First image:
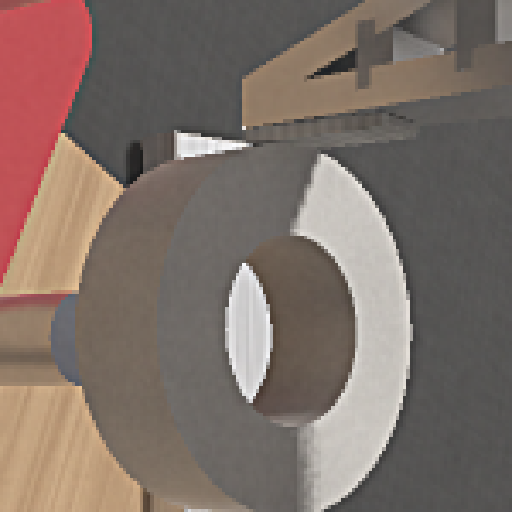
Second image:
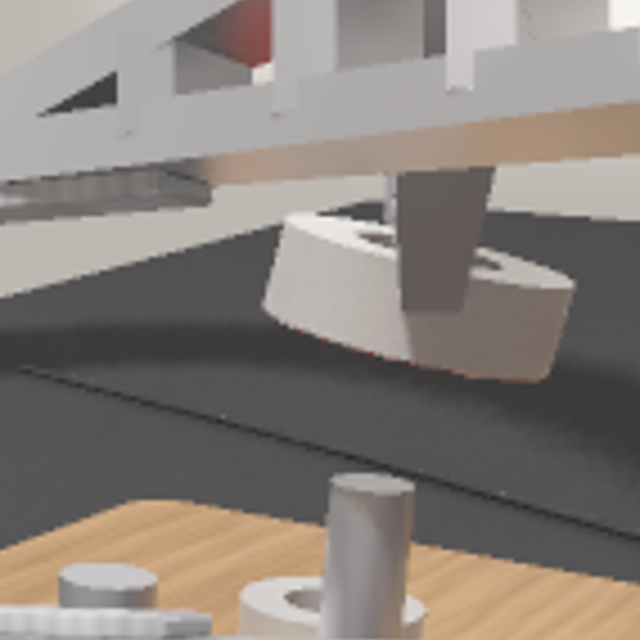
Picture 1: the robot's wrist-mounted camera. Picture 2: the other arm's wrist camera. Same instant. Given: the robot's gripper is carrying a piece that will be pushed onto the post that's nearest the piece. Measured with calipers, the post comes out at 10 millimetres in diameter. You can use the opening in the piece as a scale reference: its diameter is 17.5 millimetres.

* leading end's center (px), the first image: (208, 333)
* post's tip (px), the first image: (81, 338)
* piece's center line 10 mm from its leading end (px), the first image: (285, 330)
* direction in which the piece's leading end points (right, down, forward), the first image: [-0.66, 0.00, 0.76]
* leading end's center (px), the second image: (403, 339)
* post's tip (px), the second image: (373, 483)
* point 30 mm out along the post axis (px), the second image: (395, 236)
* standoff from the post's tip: 18 mm
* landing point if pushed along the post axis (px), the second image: (390, 484)
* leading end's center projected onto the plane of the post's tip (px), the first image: (69, 338)
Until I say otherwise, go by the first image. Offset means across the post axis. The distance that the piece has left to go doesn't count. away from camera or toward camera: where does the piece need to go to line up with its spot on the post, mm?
away from camera, 2 mm
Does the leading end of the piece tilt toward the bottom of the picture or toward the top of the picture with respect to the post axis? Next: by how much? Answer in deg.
0.5° down
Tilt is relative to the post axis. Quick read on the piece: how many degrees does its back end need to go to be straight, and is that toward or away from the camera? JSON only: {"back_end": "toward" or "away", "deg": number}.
{"back_end": "away", "deg": 10.1}
